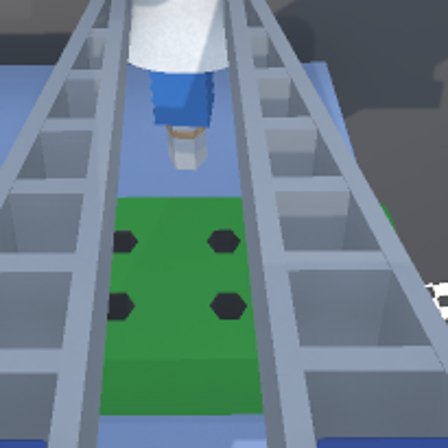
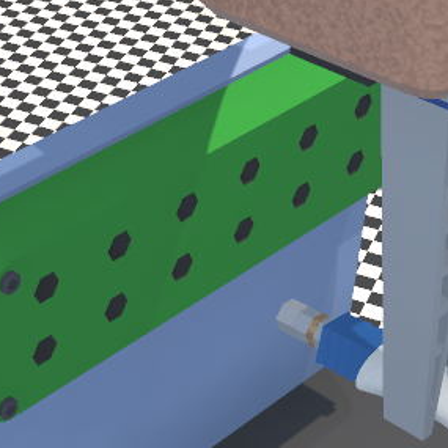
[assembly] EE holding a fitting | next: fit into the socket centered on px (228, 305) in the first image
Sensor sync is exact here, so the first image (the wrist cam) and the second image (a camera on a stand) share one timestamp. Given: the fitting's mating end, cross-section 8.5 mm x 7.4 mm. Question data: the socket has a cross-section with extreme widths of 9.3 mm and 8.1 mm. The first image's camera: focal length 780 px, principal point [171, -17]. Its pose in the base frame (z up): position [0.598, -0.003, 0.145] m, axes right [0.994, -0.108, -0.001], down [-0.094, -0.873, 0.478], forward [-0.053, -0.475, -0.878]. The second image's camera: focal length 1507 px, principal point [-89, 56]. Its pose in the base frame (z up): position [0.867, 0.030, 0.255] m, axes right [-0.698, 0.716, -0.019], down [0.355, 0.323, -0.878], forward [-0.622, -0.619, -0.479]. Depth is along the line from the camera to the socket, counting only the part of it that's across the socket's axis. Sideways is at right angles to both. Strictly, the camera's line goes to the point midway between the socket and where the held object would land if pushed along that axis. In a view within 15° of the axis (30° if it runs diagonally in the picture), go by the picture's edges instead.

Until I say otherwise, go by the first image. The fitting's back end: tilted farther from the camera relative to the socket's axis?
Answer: No
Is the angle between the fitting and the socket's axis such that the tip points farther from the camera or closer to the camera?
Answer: Farther
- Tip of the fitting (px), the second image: [285, 313]
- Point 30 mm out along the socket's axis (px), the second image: [206, 297]
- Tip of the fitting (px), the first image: [188, 158]
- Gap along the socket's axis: 47 mm
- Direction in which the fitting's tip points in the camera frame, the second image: [-0.68, -0.32, 0.66]
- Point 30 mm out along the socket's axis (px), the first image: [231, 216]
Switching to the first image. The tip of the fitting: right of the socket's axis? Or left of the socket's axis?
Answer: Left
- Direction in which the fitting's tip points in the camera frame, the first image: [0.06, 0.86, 0.50]
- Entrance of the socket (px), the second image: [119, 246]
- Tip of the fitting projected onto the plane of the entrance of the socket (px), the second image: [144, 232]
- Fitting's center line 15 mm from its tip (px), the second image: [337, 339]
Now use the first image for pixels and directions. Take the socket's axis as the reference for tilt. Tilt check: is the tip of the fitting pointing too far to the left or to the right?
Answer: right
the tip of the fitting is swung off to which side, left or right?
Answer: right
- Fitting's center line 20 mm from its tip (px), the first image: [183, 84]
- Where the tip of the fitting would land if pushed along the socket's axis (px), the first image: [188, 305]
